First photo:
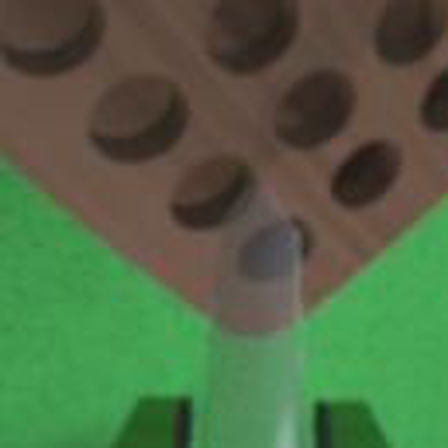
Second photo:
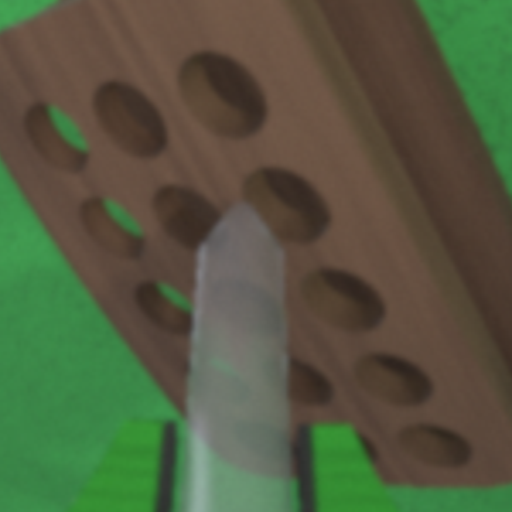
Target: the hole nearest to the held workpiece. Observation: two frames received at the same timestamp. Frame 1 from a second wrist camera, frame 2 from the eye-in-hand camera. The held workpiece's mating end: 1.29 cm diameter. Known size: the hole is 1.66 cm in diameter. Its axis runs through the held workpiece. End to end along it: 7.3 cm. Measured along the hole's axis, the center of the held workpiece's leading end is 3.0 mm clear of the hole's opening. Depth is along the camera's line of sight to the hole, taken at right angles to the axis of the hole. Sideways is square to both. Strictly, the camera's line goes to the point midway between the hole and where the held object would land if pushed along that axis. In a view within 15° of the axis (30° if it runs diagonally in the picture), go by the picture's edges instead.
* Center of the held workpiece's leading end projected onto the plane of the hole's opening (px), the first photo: (250, 180)
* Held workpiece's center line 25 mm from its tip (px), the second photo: (239, 318)
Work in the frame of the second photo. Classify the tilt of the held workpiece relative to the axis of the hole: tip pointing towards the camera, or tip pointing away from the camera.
Away
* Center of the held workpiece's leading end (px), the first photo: (258, 190)
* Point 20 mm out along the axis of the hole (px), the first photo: (268, 269)
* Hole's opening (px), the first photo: (215, 194)
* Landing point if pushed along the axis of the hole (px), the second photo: (250, 198)
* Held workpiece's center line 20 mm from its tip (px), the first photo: (256, 276)
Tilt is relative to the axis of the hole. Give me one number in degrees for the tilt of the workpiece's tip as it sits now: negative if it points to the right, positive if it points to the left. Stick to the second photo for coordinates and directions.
+23.5°
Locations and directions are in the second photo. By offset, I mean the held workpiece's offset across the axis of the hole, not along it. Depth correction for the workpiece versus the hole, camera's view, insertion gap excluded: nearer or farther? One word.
nearer
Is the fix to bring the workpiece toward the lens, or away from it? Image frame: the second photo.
Toward the lens, 3.6 mm.
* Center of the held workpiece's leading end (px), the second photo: (242, 209)
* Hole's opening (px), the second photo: (285, 206)
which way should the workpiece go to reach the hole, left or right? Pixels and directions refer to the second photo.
right
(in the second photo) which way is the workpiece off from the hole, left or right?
left
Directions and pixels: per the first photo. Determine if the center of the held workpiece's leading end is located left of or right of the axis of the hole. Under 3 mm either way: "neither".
Right
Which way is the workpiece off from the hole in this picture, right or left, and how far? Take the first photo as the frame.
Right, 6.4 mm
